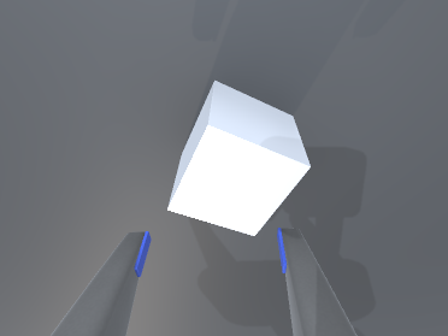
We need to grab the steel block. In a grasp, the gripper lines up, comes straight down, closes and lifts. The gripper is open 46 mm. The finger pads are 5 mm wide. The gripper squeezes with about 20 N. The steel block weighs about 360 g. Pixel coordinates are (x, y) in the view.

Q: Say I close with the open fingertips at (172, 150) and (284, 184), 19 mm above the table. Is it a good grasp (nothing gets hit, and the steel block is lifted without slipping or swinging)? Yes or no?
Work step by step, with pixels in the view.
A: Way in: clear.
The fingers overlap it by 15 mm from their tips.
Width at the pads: 35 mm
Once gripped, the pads press on it head-on.
Weight: about 360 g
Center of mass: (234, 159), 3 mm horizontally from the middle of where it's gripped
The pads can hold that.
Answer: Yes
